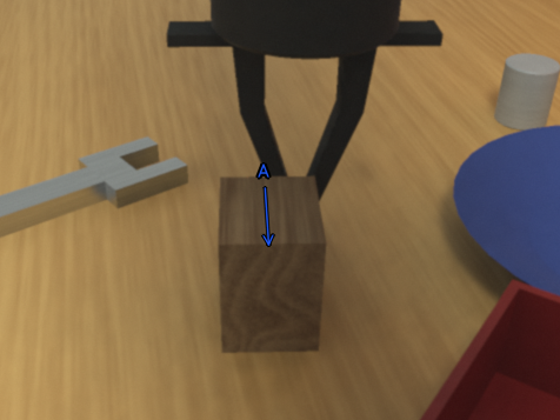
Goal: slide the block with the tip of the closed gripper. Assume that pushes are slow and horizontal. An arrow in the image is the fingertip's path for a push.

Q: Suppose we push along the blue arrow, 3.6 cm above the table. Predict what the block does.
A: It slides along with almost no turn.
